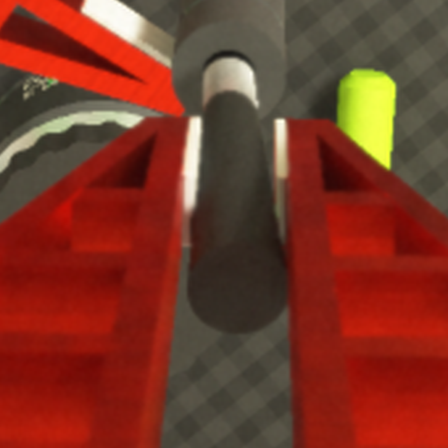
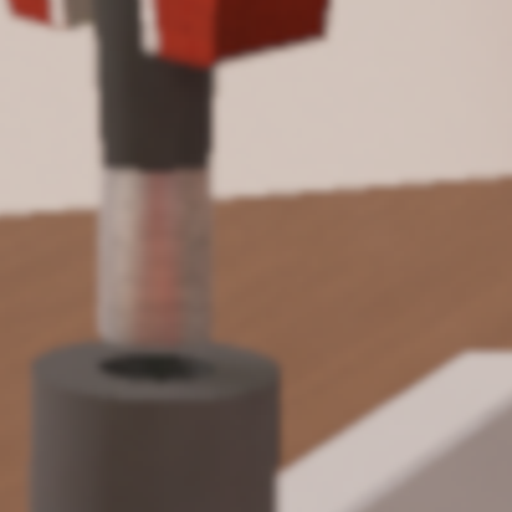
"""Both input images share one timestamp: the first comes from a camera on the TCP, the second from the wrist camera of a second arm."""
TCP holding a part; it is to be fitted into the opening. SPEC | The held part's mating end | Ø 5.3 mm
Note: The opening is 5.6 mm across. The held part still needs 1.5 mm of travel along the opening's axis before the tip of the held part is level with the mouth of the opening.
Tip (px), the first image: [228, 81]
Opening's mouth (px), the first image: [228, 75]
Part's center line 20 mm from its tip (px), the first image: [232, 171]
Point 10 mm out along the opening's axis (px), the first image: [226, 116]
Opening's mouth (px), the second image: [156, 367]
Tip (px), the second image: [156, 336]
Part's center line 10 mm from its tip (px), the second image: [156, 124]
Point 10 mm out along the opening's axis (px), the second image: [160, 156]
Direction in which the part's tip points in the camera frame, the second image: [0.00, 0.99, 0.15]
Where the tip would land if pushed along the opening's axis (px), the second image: [156, 367]
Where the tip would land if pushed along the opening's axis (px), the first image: [228, 75]

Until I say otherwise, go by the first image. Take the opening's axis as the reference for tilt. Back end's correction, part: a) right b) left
b

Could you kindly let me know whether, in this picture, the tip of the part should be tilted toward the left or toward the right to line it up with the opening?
The tip should be tilted toward the right.

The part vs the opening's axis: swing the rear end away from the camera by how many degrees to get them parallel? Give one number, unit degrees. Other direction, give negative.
0.0

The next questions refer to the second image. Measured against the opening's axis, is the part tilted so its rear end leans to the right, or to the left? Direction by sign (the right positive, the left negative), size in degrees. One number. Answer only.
-1.2
